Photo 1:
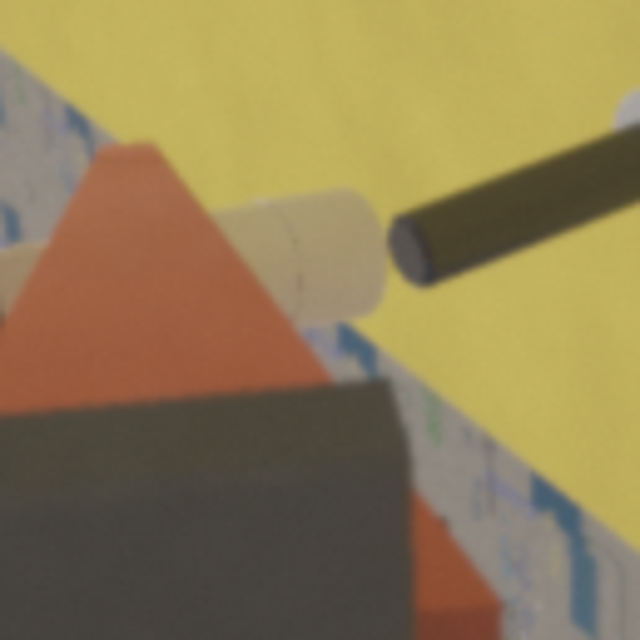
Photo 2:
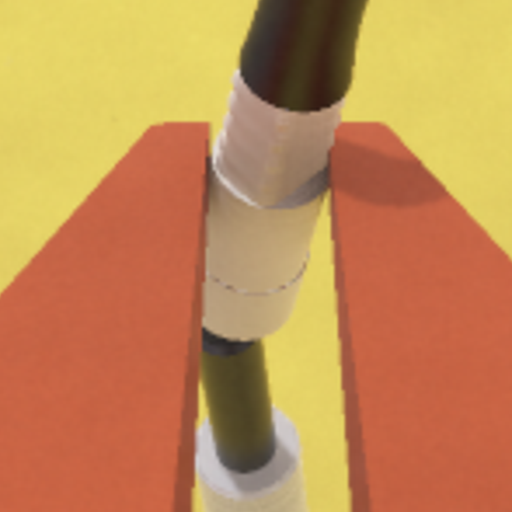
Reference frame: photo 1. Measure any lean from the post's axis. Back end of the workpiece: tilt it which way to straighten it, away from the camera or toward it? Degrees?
Away from the camera, 8°
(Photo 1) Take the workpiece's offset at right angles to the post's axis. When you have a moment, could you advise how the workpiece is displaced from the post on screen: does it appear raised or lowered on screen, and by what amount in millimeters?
Raised, 1.9 mm
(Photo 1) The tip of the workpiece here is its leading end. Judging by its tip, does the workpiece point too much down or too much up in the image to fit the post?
down
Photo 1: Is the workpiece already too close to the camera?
Yes
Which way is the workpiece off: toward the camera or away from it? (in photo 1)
Toward the camera, 0.7 mm.
